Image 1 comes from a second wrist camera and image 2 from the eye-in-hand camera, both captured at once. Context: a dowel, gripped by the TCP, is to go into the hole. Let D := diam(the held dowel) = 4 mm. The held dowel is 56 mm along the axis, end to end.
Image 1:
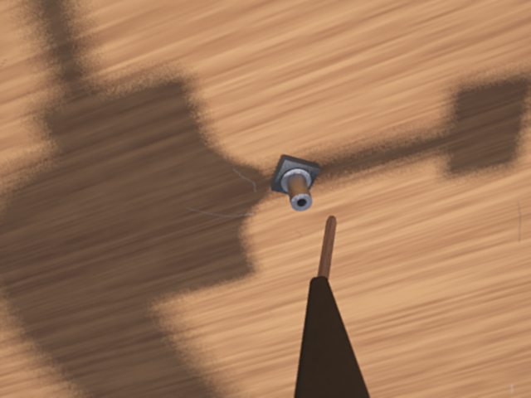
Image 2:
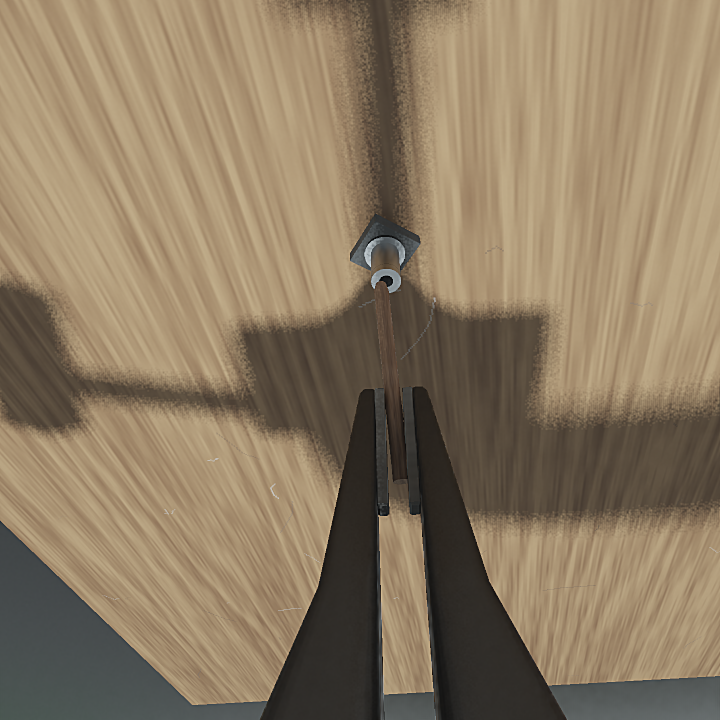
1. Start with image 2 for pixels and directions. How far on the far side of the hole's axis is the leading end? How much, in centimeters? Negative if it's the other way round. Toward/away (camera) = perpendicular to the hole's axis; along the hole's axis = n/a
-0.97
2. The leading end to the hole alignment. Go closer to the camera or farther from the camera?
Farther
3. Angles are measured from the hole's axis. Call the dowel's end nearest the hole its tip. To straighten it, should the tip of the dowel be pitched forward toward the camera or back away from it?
The tip should be pitched back away from the camera.
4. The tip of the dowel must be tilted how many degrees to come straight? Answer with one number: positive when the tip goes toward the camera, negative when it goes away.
-19°
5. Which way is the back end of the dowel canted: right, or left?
It's canted right.
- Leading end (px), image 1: (332, 217)
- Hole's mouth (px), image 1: (301, 202)
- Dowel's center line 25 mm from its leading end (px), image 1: (324, 270)
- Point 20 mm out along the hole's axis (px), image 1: (310, 235)
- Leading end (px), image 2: (380, 284)
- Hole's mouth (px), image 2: (386, 281)
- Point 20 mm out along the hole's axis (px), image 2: (388, 322)
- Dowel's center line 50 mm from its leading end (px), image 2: (399, 457)
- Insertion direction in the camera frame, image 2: [0.01, -0.67, 0.74]
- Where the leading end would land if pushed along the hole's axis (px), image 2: (379, 254)
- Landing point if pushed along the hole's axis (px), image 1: (324, 194)
